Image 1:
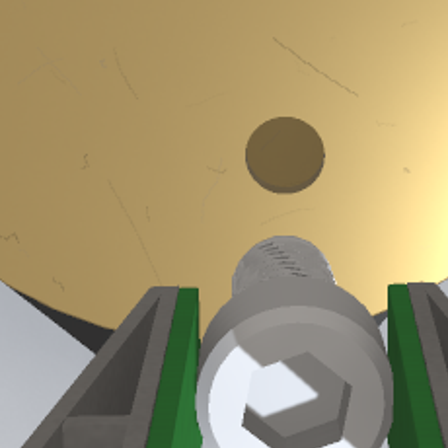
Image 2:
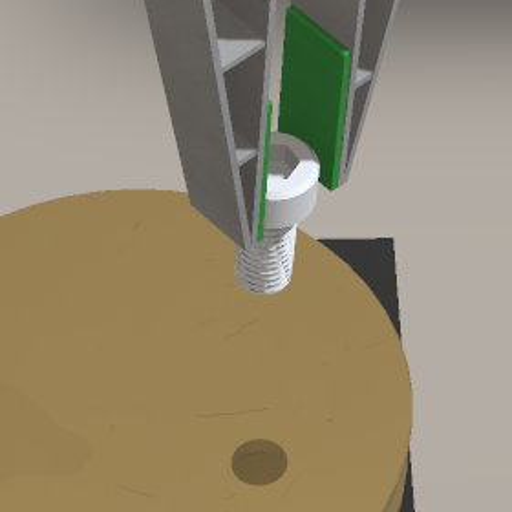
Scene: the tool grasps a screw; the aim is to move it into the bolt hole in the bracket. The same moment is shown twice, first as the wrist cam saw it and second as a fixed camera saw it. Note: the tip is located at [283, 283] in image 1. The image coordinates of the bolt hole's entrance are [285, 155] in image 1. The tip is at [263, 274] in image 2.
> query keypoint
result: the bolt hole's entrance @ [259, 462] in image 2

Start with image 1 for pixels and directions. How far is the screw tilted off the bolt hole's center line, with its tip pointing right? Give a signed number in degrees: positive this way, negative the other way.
-2
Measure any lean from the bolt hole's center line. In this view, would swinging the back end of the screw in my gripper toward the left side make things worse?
No
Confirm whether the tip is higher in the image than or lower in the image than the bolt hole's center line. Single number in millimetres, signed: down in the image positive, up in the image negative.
-1.4
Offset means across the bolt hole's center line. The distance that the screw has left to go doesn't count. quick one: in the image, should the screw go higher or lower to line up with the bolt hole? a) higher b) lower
b
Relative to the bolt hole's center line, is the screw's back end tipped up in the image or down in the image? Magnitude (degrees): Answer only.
0°
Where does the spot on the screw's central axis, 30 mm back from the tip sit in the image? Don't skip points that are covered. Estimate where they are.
[294, 383]
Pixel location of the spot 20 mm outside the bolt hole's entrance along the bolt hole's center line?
[284, 187]
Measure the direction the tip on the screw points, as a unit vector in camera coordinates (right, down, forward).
[-0.09, -0.20, 0.98]
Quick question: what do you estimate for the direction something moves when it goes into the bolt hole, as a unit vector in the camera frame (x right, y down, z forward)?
[-0.05, -0.20, 0.98]
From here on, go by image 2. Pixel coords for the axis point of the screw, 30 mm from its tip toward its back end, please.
[271, 179]
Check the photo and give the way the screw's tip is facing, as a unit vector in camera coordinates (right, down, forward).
[-0.20, 0.70, 0.69]
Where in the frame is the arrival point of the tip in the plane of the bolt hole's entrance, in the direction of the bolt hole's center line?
[255, 458]
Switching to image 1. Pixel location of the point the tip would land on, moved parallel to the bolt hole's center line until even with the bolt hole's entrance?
[284, 147]
